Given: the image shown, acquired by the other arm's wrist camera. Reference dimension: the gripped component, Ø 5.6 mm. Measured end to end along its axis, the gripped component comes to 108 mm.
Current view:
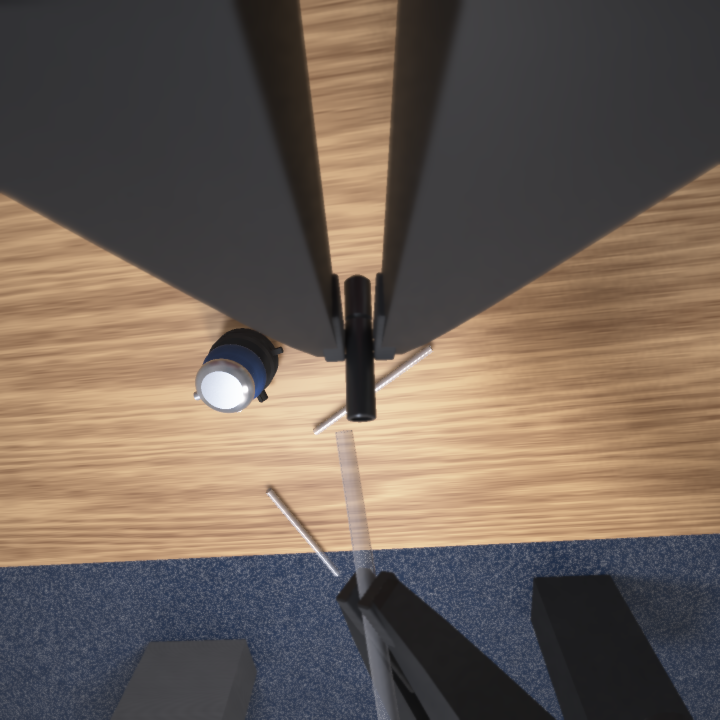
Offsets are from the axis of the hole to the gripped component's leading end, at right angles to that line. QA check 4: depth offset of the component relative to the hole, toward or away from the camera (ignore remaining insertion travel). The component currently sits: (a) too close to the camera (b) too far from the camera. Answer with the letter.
b
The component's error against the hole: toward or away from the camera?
Away
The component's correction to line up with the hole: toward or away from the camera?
Toward
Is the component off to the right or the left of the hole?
It's off to the left.
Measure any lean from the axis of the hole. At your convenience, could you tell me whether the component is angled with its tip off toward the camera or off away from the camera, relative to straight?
Toward
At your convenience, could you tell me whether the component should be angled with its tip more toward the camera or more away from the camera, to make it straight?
Away
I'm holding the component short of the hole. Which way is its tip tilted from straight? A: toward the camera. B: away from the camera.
A
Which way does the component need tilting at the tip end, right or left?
Right
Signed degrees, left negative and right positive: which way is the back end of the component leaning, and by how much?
+8°
